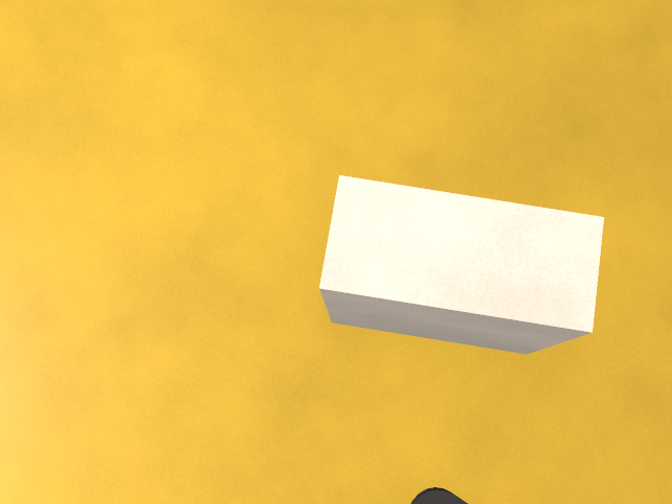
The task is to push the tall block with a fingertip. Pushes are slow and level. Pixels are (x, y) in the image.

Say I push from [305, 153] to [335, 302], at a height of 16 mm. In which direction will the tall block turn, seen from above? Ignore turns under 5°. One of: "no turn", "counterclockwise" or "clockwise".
counterclockwise
